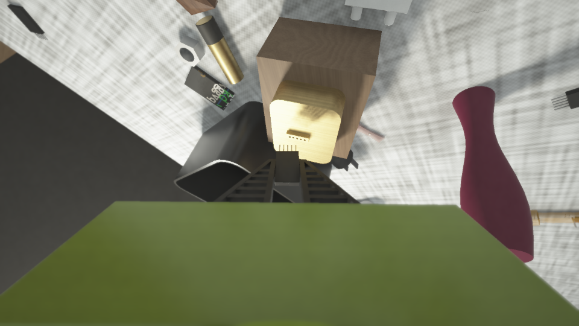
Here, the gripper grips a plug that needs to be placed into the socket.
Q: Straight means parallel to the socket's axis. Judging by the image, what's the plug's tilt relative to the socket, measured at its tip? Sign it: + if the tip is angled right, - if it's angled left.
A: -13.1°
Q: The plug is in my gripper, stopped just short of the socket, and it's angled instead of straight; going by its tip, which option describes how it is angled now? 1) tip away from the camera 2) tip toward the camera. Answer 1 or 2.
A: 1
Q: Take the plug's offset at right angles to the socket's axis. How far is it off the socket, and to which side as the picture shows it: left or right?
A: 4 mm to the left
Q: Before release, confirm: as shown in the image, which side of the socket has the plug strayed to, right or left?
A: Left
